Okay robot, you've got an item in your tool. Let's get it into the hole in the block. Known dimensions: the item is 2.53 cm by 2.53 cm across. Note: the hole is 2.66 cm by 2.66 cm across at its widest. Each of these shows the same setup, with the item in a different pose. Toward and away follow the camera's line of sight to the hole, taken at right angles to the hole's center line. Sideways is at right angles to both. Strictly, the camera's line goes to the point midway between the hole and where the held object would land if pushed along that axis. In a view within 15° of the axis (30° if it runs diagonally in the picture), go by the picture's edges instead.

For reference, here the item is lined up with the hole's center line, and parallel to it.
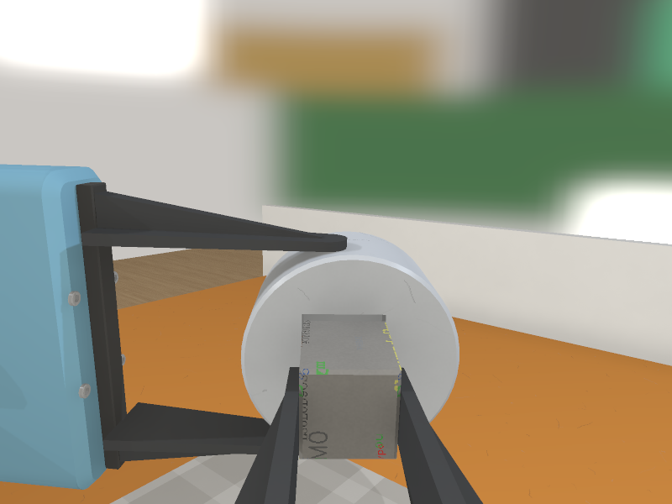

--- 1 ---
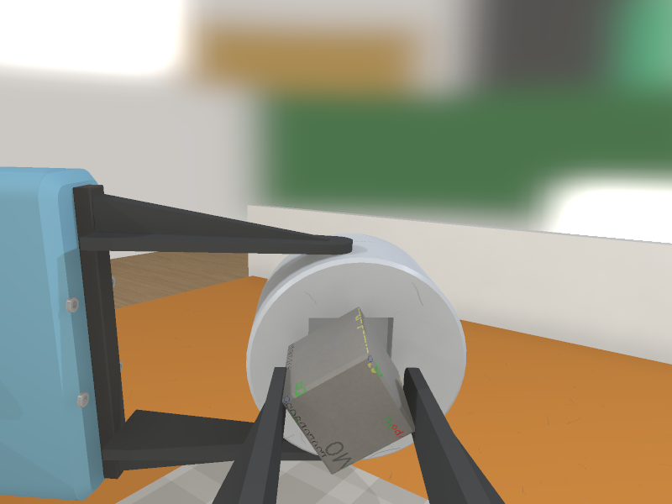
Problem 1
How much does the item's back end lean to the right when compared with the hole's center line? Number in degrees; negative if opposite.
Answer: -2
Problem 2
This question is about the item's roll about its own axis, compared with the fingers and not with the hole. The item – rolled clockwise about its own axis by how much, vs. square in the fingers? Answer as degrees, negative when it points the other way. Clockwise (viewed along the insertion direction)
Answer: -32
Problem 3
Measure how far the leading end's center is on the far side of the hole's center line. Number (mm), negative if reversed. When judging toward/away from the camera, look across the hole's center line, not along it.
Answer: -0.7
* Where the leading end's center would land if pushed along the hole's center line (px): (343, 356)

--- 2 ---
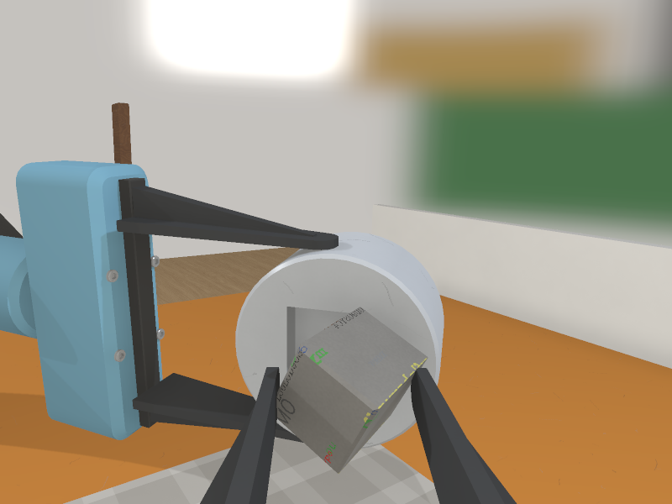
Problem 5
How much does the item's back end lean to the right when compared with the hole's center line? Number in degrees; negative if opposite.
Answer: -16
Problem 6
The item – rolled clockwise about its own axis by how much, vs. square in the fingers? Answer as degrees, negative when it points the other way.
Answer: 25
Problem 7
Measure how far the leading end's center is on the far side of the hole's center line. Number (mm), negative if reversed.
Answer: -8.7
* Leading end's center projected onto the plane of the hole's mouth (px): (380, 350)

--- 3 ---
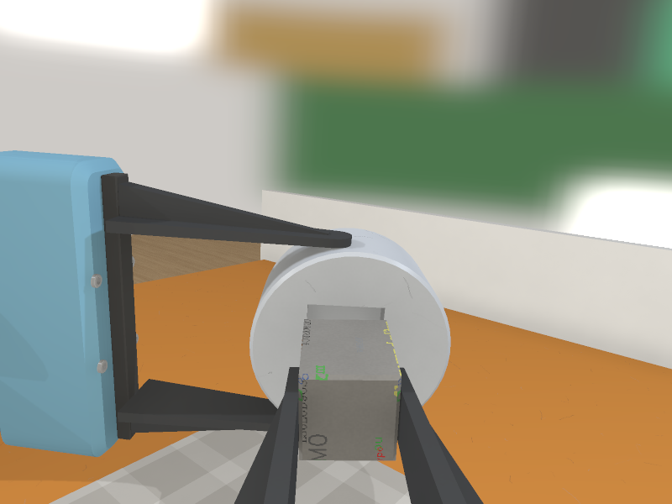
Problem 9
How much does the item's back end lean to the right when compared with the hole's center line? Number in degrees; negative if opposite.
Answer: -1
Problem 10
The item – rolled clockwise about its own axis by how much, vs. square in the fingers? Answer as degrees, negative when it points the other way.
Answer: 0
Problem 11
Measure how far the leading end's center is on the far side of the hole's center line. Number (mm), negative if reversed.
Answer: -3.5
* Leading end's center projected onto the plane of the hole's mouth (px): (342, 332)

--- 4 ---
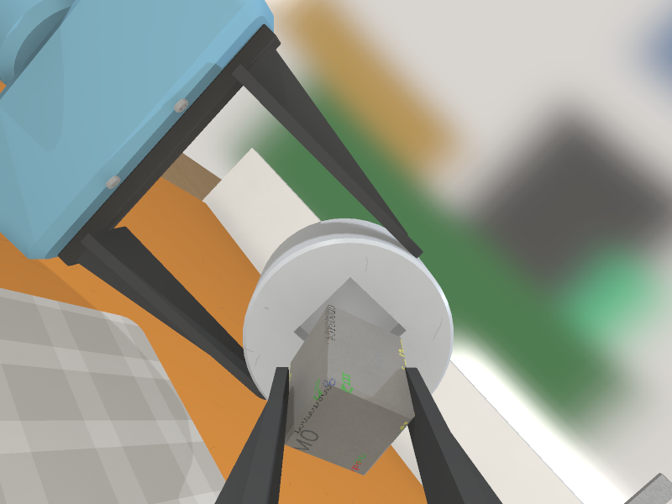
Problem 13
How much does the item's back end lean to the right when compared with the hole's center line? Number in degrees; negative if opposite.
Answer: -3
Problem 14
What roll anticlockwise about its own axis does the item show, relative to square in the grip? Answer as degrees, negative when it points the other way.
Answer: -28
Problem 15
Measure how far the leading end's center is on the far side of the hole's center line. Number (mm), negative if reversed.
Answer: 1.1
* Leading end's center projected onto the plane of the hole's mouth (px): (343, 335)

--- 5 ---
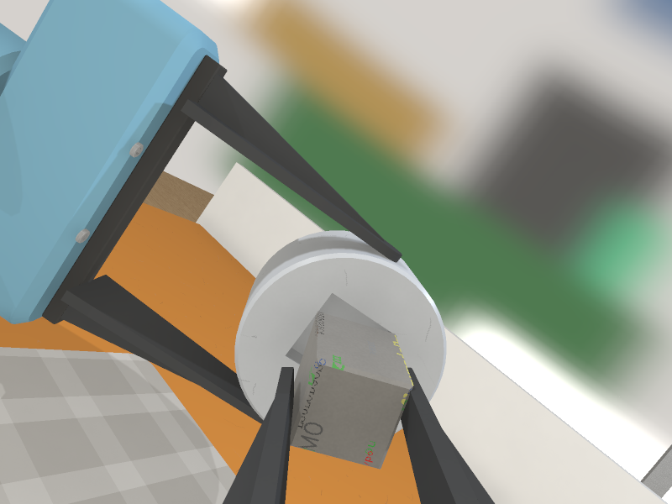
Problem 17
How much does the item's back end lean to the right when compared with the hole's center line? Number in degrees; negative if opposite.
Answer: -2
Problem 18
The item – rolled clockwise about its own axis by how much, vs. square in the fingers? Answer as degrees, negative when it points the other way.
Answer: 17
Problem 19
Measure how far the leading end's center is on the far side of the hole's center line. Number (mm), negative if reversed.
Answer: 0.4
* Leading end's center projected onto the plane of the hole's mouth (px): (342, 346)

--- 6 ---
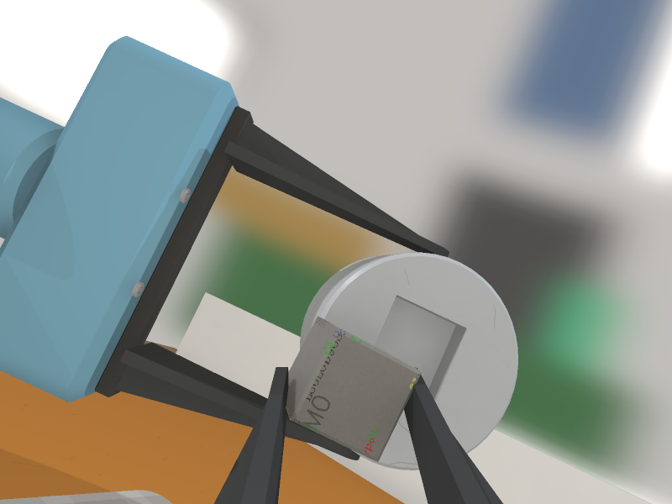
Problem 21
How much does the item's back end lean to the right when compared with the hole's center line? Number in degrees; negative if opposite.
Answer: 2
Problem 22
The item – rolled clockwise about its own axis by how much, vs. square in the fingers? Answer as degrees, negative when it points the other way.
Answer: 27
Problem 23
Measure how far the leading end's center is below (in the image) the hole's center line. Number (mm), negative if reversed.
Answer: 5.7
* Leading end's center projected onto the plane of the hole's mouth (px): (333, 369)

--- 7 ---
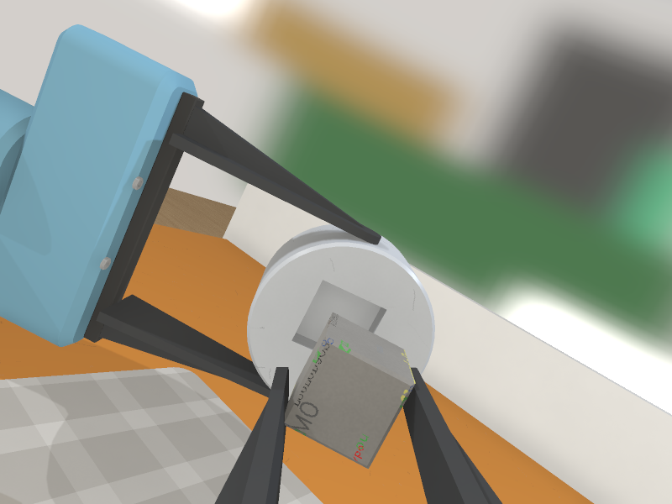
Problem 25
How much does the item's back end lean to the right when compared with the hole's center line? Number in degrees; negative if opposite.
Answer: -3
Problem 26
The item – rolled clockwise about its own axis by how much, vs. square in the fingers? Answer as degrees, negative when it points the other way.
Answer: 26
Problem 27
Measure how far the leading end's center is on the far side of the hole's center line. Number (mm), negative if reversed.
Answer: 1.5
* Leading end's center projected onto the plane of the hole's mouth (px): (345, 328)
